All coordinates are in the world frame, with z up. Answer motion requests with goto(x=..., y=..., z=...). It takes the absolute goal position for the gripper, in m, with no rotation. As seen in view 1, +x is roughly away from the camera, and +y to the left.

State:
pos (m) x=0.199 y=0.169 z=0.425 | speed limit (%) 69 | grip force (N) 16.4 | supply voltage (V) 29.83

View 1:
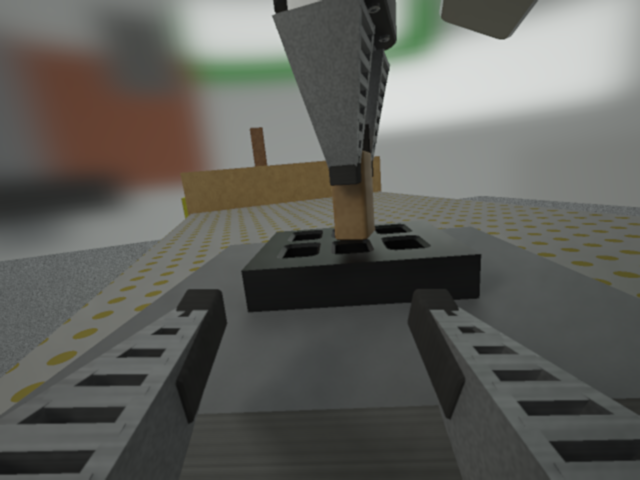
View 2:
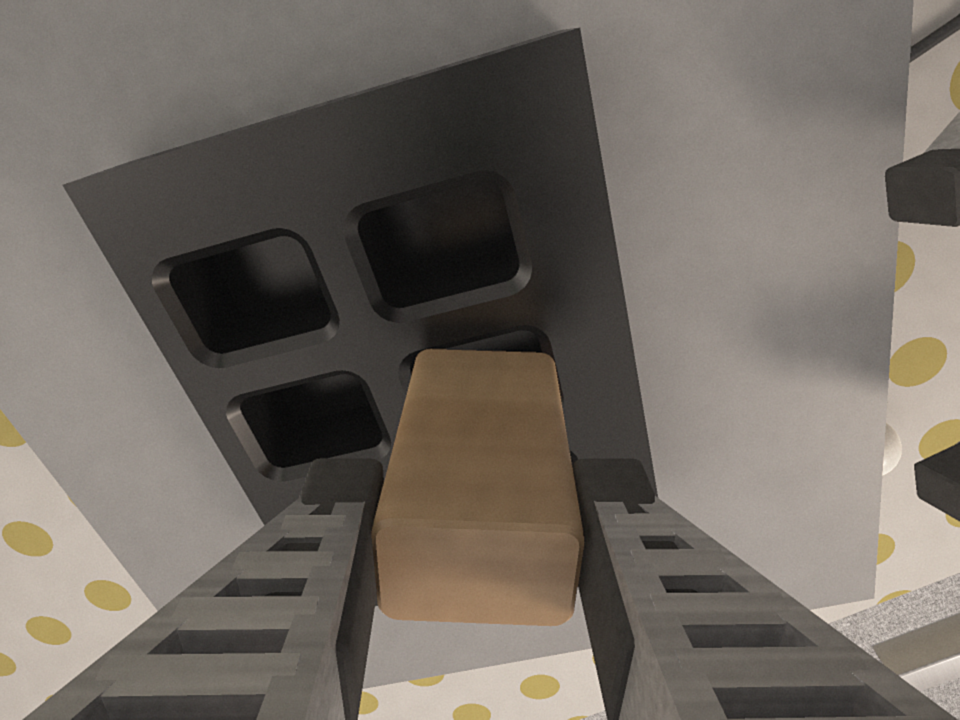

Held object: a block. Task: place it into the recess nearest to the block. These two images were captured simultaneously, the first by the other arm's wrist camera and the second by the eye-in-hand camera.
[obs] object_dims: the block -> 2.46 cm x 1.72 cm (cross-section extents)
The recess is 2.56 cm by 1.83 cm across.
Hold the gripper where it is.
goto(x=0.199, y=0.169, z=0.425)
